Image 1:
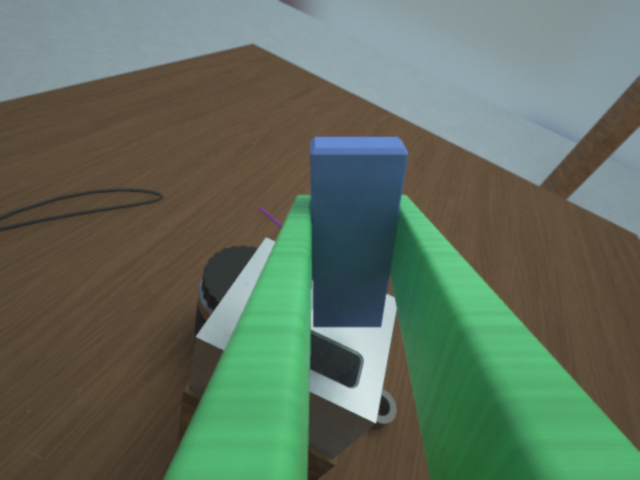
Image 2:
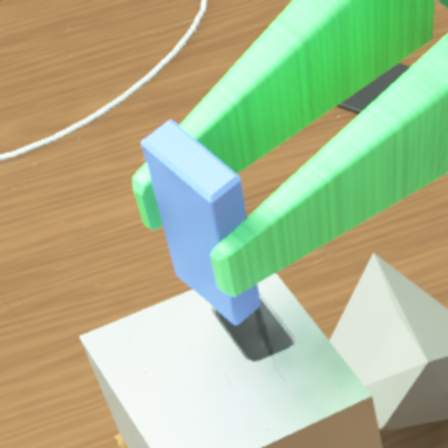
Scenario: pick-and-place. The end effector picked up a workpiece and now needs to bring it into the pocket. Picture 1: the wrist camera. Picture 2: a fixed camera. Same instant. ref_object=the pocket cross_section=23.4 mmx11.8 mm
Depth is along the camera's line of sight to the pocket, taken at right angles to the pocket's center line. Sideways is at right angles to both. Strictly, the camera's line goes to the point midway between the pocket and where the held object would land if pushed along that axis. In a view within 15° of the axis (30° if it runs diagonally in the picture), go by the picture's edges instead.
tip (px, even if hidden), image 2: (218, 291)
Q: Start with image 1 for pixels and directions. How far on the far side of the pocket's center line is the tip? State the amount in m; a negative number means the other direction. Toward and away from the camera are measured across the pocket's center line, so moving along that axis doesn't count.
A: 0.0056
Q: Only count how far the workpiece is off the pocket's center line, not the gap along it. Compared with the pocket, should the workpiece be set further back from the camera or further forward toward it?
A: Further forward
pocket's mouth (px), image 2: (253, 324)
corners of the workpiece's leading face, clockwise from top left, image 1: (316, 310), (375, 310), (378, 327), (315, 327)
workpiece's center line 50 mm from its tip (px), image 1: (356, 164)
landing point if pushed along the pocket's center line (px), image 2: (231, 332)
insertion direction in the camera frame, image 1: [-0.30, 0.69, 0.66]
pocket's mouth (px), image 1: (325, 355)
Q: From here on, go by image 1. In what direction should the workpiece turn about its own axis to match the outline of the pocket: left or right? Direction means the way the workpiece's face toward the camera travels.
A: left
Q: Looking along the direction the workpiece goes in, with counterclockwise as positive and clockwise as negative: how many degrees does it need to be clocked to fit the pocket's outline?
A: -17°
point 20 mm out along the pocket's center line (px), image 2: (236, 264)
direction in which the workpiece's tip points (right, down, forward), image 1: [0.00, 0.81, 0.58]
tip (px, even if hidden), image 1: (346, 318)
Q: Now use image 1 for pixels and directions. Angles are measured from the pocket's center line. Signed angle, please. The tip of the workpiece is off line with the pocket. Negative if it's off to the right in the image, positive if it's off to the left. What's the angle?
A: -19°
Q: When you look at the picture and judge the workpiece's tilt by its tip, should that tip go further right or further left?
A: The tip should go further left.
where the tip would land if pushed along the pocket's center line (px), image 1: (331, 341)
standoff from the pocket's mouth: 0.0141 m
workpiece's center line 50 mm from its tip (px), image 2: (193, 172)
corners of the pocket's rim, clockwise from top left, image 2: (211, 306), (254, 288), (295, 342), (251, 361)
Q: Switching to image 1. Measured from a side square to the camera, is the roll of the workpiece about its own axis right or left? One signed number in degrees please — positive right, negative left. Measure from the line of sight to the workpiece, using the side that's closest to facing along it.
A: 6
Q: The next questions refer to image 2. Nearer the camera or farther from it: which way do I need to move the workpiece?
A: Farther from it.
